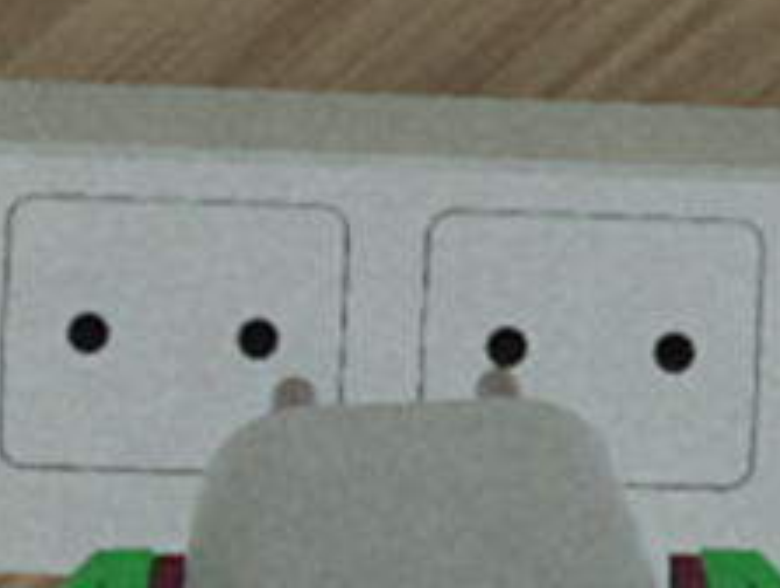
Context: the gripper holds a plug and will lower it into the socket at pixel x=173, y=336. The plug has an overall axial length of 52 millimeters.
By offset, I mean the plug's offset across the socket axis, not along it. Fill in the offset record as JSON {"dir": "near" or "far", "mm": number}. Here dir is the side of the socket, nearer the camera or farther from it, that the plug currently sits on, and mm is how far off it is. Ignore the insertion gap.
{"dir": "near", "mm": 12.5}
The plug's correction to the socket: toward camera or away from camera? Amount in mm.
Away from camera, 12.5 mm.
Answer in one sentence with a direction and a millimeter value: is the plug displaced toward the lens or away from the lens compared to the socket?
It is displaced 12.5 mm toward the lens.
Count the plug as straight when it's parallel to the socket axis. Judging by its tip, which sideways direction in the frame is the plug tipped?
Left
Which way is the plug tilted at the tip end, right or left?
Left
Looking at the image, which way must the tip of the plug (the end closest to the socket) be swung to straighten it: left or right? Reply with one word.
right
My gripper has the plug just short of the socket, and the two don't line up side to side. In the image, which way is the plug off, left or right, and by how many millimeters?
Right, 23.3 mm
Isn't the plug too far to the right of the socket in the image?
Yes
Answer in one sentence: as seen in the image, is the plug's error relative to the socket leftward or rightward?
Its error is rightward.
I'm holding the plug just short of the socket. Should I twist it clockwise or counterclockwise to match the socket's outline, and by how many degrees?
Clockwise, 3 degrees.
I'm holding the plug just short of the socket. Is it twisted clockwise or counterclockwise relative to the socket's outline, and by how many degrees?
Counterclockwise, 3 degrees.
